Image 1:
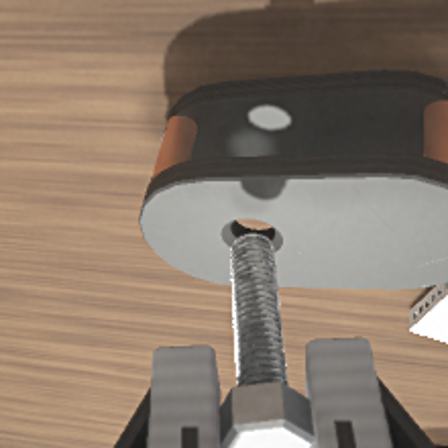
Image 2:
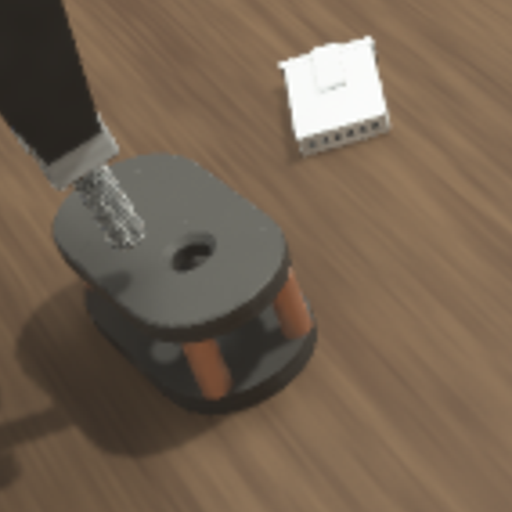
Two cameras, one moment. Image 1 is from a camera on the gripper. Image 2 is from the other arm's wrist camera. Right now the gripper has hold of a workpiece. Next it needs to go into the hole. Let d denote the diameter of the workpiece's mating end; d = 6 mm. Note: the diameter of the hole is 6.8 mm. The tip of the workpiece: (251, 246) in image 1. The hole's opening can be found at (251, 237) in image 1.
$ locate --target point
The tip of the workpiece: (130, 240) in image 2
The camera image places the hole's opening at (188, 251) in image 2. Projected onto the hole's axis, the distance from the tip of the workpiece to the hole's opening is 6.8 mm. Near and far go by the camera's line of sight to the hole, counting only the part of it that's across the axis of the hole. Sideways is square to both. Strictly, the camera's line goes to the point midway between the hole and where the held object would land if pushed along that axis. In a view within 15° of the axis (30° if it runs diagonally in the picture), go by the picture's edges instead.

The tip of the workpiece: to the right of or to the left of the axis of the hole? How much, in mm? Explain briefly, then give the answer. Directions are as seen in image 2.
Tip at (130, 240), hole at (188, 251)
Gap along the axis ≈ 6.8 mm
Pushed straight in, it lands at (144, 270)
Its miss has a component of 48.3 px to the left
Scale that way ≈ 6.46 px/mm
Offset = 48.3 / 6.46 = 7.5 mm
Answer: left, 7.5 mm

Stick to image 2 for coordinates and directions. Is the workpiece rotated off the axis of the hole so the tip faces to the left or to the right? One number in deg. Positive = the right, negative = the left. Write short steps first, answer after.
Tip at (130, 240)
10 mm back along its center line: (100, 192)
If it were straight, that would be at (110, 193)
The difference has a component of 8.5 px to the left
At about 6.74 px/mm, that's 8.5 / 6.74 = 1.3 mm
Its rear end leans asin(1.3 / 10) = 7° that way, so its tip points to the right
Answer: 7

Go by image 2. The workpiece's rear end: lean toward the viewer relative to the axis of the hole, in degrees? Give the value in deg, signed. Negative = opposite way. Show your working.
If it were straight, the workpiece would be seen about 53° from end-on
It's seen about 64° from end-on
Its rear end leans 64 - 53 = 11° away from the viewer, so its tip points toward the viewer
Answer: -11
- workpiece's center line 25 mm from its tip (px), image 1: (264, 417)
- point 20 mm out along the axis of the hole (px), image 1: (231, 359)
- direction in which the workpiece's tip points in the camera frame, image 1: [0.03, -0.65, 0.76]
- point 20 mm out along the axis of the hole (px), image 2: (150, 159)
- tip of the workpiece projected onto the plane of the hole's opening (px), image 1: (258, 207)

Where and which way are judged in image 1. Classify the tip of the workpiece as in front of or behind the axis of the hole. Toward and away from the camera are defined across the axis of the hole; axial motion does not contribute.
in front

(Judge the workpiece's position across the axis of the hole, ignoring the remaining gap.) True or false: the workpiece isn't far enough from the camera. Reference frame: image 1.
True
